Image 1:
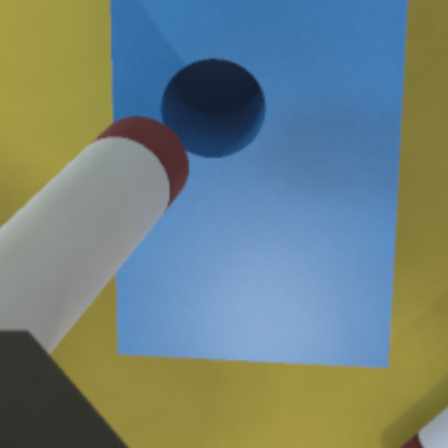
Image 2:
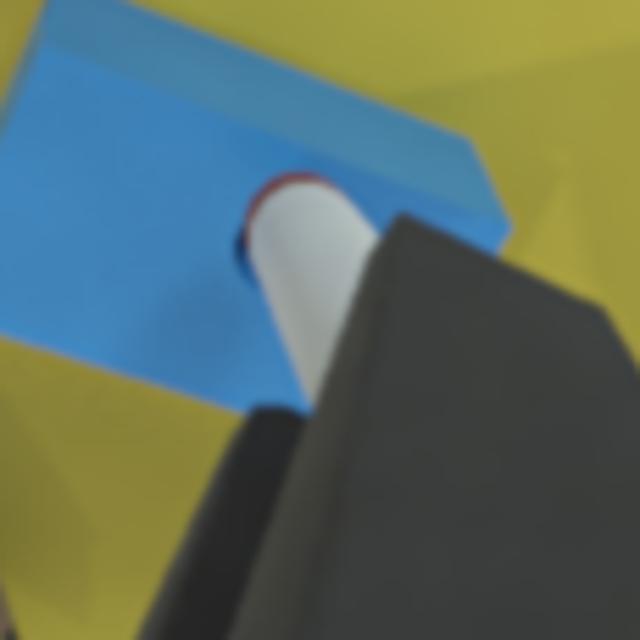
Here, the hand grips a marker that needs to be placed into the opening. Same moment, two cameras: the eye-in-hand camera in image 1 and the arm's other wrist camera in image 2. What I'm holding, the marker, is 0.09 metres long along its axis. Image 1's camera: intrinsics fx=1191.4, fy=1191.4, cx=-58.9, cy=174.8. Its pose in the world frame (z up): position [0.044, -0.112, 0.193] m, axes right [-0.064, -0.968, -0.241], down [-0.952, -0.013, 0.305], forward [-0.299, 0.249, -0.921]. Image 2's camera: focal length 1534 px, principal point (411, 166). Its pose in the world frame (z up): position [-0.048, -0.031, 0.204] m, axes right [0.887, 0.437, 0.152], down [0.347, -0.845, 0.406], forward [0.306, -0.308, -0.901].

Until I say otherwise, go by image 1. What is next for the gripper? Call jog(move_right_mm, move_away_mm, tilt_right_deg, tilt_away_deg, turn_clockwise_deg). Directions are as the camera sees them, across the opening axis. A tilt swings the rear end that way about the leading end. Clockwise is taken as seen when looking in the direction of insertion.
jog(7.5, -5.5, 13, -7, 0)
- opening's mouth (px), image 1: (212, 108)
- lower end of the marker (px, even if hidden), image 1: (144, 159)
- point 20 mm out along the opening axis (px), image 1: (207, 150)
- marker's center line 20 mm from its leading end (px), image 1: (88, 219)
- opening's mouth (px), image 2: (289, 249)
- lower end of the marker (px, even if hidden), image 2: (297, 223)
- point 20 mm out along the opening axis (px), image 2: (303, 328)
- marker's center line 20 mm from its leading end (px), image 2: (318, 260)
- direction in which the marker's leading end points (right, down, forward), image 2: [-0.18, -0.16, 0.97]
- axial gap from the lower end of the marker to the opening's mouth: 11.5 mm
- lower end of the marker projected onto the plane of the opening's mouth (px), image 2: (289, 183)
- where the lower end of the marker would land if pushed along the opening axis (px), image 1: (151, 135)
